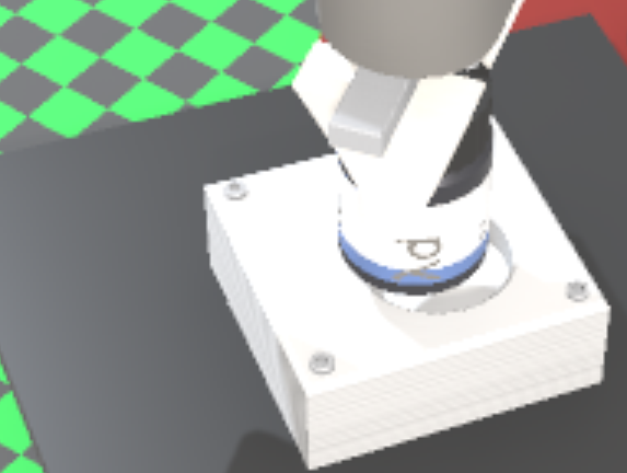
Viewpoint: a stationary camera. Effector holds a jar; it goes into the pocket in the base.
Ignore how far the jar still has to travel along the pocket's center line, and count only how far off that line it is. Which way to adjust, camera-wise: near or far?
Far.
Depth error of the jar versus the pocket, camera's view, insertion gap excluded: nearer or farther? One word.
nearer
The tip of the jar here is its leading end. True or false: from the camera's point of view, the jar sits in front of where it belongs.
True
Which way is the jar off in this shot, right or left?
It's off to the left.
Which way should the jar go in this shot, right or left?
It should go right.
